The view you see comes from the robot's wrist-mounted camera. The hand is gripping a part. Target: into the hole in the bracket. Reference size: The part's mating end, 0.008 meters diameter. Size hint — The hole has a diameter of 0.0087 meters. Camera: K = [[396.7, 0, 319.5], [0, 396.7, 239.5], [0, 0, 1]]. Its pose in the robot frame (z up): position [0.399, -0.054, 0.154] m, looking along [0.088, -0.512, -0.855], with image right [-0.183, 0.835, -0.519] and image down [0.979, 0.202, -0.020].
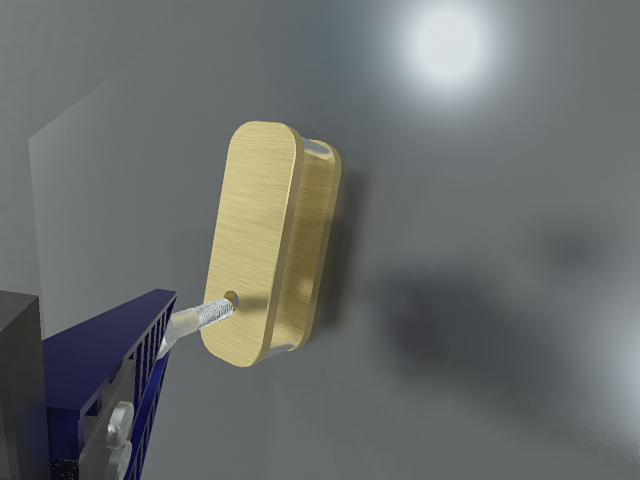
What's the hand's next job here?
Swing the part's back end 5° toward the top of the picture and 17° to the far side, pivoting on its tip. Move the part 2.3 mm toward the top of the picture and 0.6 mm to the far side. Then push it straight in.

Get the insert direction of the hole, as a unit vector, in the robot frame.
[0.00, 0.00, -1.00]

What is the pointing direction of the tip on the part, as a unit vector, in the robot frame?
[0.04, -0.30, -0.95]

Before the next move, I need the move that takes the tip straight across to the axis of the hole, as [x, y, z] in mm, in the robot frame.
[-1.9, -1.5, 0.0]
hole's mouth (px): (230, 301)
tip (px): (224, 308)
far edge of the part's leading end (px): (215, 309)
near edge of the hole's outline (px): (238, 299)
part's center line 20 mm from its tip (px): (196, 318)
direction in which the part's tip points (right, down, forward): [0.23, 0.00, 0.97]
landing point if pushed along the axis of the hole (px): (232, 306)
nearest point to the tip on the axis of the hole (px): (222, 302)
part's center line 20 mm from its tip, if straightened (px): (182, 315)
